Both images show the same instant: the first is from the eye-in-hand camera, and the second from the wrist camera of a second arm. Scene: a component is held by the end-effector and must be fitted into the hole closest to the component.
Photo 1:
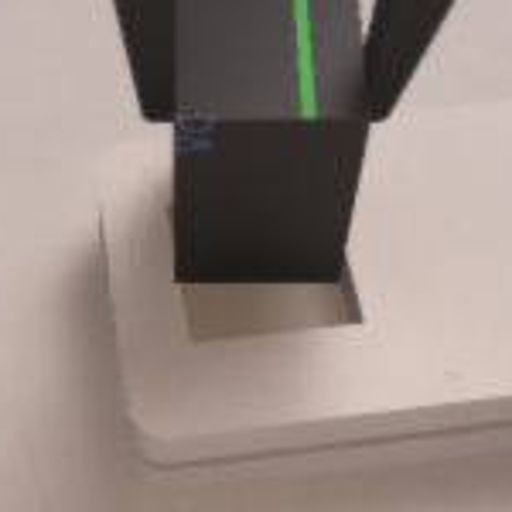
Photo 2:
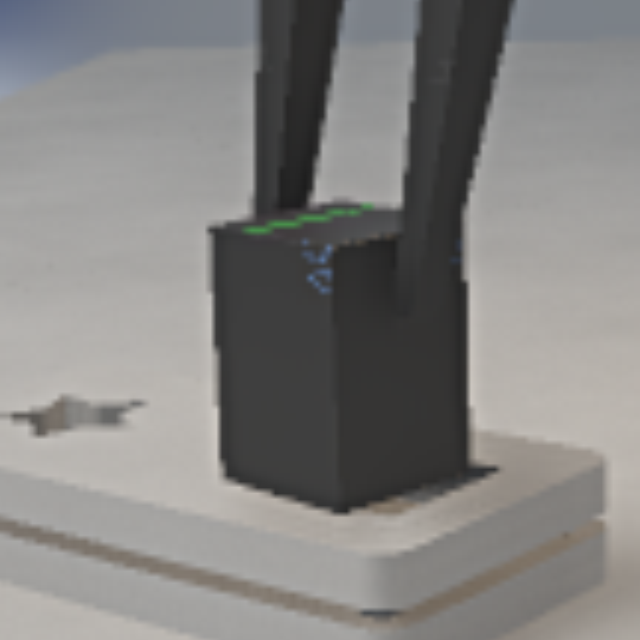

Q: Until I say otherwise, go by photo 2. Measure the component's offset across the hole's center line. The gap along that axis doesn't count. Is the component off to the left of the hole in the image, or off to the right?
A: It's off to the left.
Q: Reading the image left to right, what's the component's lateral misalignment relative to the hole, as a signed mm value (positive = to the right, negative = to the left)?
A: -3 mm
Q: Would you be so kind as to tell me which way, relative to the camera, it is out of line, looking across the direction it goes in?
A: Toward the camera
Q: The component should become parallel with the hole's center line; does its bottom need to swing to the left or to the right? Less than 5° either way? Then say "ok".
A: ok
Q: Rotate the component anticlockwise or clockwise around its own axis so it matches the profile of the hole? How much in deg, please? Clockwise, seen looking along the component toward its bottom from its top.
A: Anticlockwise, 8°
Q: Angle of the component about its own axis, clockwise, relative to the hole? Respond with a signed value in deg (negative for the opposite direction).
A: +8
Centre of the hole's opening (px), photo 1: (262, 262)
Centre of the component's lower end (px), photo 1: (253, 217)
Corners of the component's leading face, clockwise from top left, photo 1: (173, 155), (328, 155), (339, 283), (173, 283)
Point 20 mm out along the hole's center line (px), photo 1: (274, 150)
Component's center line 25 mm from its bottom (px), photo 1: (267, 67)
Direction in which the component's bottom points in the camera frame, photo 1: [0.00, 0.51, 0.86]
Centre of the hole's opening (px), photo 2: (376, 477)
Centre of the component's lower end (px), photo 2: (345, 477)
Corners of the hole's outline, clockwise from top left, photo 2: (247, 485), (363, 442), (504, 469), (392, 516)
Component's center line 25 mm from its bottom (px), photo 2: (337, 249)
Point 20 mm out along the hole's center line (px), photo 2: (371, 299)
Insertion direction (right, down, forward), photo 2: [0.04, 0.97, 0.25]
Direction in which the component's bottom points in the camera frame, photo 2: [0.04, 0.97, 0.25]
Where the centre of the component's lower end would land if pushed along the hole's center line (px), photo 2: (346, 490)
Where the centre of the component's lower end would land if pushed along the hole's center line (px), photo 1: (252, 225)
